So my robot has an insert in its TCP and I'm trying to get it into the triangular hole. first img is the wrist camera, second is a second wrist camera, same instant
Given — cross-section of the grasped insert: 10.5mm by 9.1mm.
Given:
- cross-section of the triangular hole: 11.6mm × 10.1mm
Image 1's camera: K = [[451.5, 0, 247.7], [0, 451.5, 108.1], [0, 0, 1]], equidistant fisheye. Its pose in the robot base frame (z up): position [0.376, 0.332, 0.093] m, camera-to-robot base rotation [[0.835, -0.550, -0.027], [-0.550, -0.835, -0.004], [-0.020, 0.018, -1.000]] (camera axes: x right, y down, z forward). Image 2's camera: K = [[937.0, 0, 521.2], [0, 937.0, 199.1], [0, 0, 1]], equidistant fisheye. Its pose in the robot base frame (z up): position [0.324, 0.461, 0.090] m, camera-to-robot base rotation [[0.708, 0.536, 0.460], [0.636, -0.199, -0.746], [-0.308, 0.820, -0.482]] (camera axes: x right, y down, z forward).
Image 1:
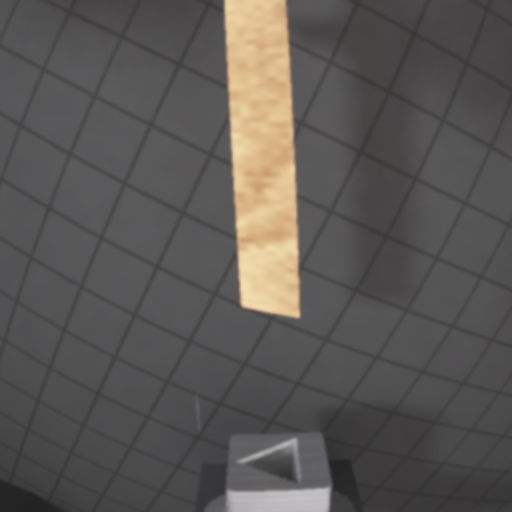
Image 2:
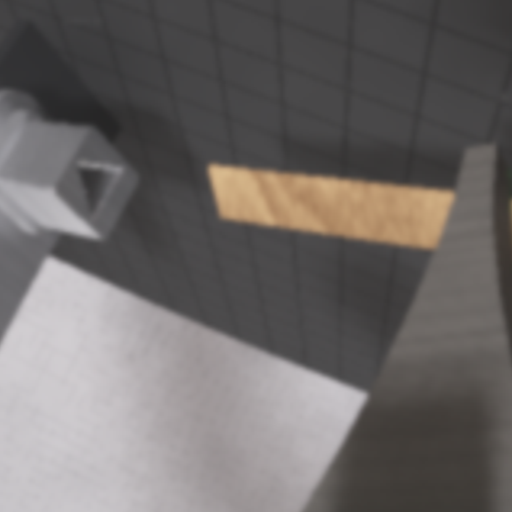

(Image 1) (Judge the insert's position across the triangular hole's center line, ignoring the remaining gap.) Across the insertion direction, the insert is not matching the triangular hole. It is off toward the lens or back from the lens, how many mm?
Back from the lens, 4.3 mm.
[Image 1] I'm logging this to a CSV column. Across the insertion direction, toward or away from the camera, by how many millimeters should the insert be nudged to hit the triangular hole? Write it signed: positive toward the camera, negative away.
4.3
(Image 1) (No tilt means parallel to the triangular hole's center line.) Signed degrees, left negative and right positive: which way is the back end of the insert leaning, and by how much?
-2°
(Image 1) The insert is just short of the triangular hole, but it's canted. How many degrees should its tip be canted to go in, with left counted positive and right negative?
+2°
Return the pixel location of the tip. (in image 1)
(278, 304)
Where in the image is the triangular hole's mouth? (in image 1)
(277, 460)
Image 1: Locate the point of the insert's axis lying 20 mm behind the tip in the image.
(273, 188)
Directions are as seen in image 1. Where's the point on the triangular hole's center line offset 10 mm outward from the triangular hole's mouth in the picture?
(278, 424)
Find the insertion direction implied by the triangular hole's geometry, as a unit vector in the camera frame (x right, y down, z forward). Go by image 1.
[0.02, 1.00, 0.02]
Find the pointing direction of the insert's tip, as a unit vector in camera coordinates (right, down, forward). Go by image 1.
[0.05, 1.00, 0.02]
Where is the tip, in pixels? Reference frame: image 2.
(225, 184)
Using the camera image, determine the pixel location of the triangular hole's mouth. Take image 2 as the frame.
(98, 184)
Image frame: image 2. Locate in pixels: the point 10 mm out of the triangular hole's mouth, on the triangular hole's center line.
(130, 189)
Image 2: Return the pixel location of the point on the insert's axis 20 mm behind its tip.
(309, 195)
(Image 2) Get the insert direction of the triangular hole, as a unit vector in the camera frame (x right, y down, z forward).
[-0.91, -0.12, 0.39]
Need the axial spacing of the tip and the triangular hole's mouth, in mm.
33.1
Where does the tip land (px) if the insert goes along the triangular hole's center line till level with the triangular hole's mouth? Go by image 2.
(108, 167)
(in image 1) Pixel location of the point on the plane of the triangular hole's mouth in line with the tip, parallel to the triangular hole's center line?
(278, 446)
